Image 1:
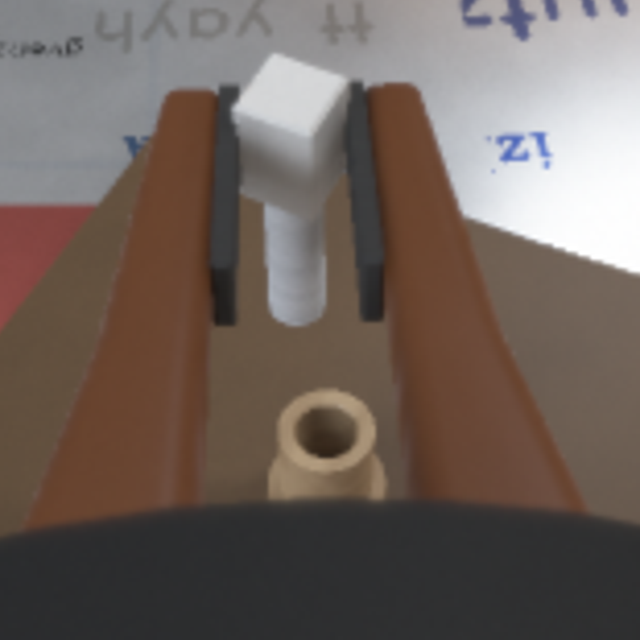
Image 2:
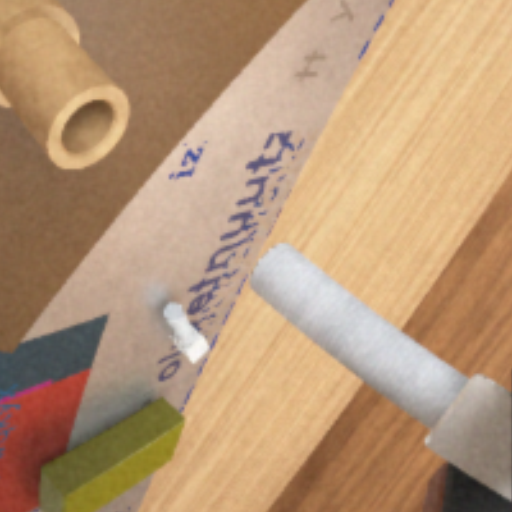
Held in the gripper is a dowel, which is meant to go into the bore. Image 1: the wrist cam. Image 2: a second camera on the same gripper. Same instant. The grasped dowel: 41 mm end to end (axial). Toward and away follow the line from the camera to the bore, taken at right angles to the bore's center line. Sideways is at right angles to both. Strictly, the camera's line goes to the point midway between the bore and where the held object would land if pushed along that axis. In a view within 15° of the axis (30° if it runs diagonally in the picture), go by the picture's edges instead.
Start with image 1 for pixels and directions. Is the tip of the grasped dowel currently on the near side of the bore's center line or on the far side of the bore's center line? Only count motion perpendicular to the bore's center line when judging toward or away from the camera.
Far side
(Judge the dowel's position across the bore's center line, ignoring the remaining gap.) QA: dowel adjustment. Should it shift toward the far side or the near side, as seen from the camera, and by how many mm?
Near side, 1 mm
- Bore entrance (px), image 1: (326, 430)
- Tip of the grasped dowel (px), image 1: (297, 304)
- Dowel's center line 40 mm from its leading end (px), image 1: (291, 97)
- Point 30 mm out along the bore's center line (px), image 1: (326, 319)
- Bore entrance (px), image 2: (89, 128)
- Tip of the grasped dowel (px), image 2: (267, 264)
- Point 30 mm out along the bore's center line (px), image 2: (238, 280)
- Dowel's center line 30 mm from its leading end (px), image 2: (486, 428)
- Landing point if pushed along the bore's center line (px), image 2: (105, 107)
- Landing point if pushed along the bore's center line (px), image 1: (301, 423)
